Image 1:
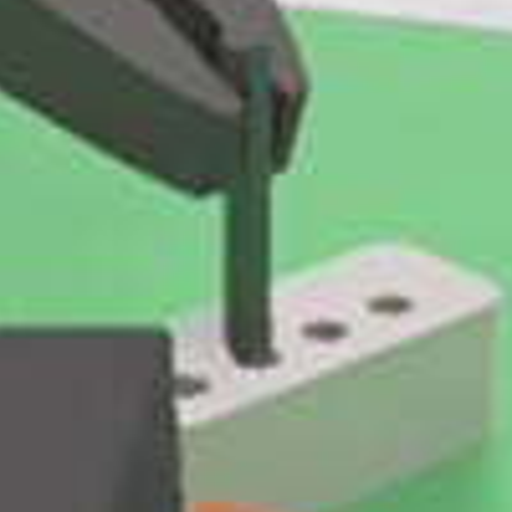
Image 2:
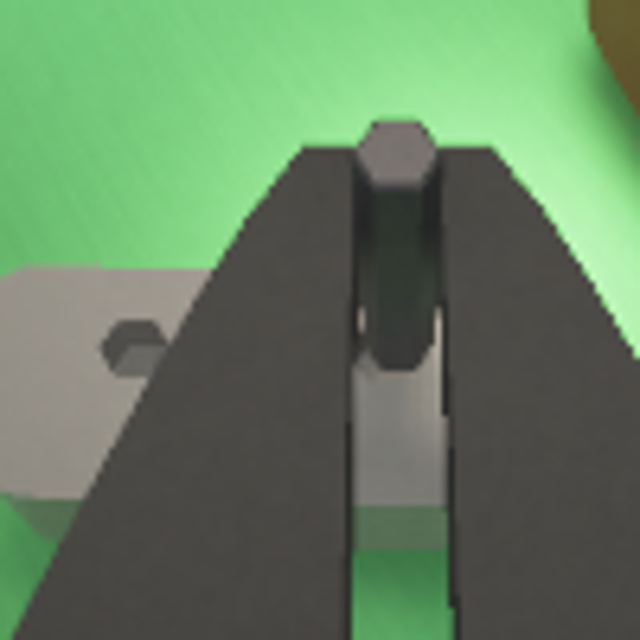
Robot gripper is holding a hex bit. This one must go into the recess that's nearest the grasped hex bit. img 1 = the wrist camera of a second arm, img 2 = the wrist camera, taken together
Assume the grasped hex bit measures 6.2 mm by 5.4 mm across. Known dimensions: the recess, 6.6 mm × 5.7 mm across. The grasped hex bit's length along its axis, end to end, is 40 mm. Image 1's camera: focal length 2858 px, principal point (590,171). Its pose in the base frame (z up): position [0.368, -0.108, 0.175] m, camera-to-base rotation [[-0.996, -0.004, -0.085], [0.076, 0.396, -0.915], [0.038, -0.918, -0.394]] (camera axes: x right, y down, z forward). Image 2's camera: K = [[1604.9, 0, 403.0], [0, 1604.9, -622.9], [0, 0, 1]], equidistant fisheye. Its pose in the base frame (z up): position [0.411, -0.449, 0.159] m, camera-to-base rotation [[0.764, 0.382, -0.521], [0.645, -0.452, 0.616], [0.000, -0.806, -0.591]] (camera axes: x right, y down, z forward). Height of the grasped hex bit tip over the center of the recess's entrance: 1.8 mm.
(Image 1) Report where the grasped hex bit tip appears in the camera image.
(248,348)

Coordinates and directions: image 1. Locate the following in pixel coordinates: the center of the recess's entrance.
(256,358)

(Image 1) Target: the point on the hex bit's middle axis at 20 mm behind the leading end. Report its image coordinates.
(246,193)

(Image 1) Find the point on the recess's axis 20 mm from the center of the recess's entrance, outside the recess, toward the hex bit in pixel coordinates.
(255,205)

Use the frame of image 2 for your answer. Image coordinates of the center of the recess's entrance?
(384,350)

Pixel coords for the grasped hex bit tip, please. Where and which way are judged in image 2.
(398,344)

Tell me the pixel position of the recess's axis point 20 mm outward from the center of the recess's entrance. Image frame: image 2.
(381,269)

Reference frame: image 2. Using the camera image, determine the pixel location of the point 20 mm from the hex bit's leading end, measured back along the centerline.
(398,260)

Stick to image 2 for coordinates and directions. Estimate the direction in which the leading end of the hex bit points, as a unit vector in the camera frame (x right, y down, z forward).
[0.00, 0.81, 0.59]

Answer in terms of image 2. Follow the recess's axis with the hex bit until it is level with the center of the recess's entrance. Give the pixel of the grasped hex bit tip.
(398,350)

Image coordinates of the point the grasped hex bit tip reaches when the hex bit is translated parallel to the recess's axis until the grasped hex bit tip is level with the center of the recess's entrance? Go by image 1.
(248,361)

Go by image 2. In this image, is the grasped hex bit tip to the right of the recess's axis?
yes

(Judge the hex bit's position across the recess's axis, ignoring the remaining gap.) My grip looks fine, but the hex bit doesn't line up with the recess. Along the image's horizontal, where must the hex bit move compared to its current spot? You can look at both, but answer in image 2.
To the left of it.

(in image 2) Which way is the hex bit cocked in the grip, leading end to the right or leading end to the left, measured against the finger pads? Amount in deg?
0°

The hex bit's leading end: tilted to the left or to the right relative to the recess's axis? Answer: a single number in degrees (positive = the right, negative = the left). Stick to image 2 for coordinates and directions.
0

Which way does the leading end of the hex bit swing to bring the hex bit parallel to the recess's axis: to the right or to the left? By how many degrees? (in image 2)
0°

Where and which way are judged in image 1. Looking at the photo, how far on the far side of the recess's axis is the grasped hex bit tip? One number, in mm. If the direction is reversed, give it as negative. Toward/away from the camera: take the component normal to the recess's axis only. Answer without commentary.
-1

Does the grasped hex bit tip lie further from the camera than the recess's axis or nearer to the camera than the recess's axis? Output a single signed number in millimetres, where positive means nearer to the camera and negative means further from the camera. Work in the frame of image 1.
+1
